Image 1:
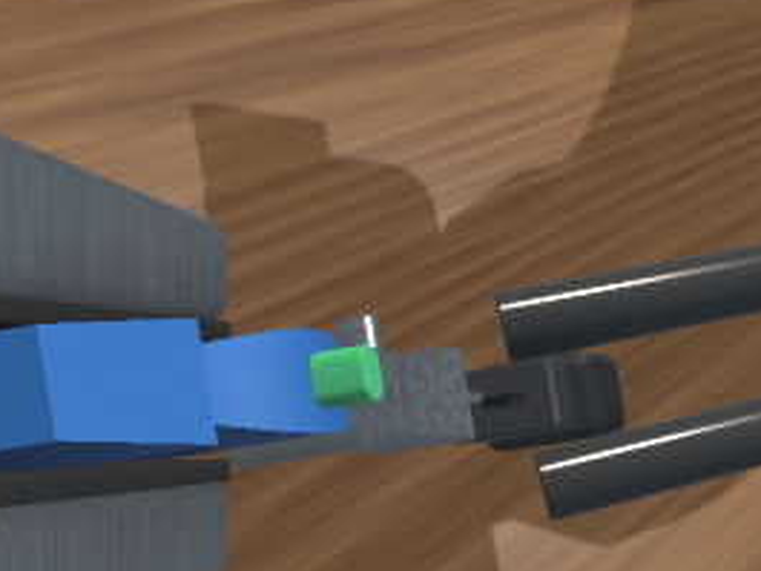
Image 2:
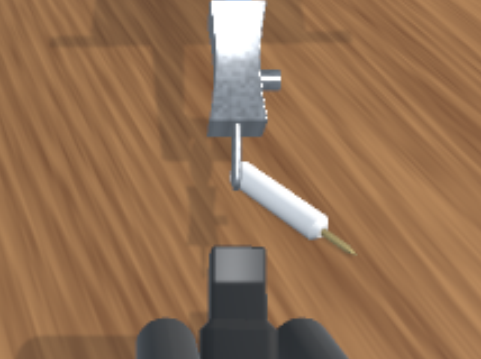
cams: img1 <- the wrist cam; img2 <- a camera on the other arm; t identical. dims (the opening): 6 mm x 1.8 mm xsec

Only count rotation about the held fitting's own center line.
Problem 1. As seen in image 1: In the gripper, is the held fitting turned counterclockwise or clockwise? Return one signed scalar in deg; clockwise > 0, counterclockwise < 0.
-9
